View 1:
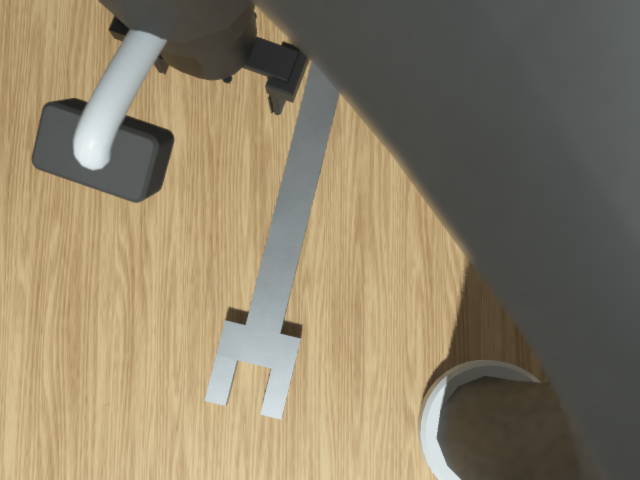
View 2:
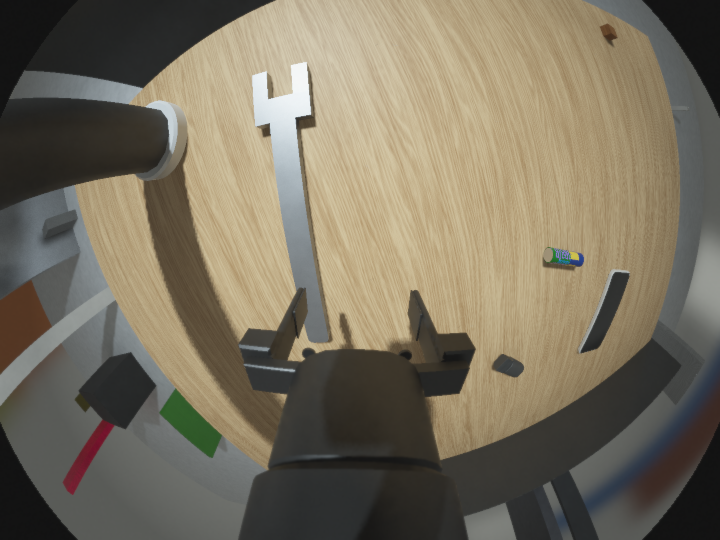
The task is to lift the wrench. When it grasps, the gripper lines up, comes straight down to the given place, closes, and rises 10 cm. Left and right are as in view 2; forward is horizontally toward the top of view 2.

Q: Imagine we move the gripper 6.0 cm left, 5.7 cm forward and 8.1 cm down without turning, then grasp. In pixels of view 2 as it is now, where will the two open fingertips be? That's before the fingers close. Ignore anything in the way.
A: (259, 200) and (327, 198)

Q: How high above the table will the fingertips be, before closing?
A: 0.5 cm

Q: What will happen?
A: It's held firmly, and lifts cleanly.

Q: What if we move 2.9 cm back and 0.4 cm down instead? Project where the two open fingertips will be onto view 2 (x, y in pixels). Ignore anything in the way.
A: (312, 333) and (404, 335)

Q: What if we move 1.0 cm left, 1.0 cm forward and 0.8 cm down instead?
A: (293, 280) and (392, 282)
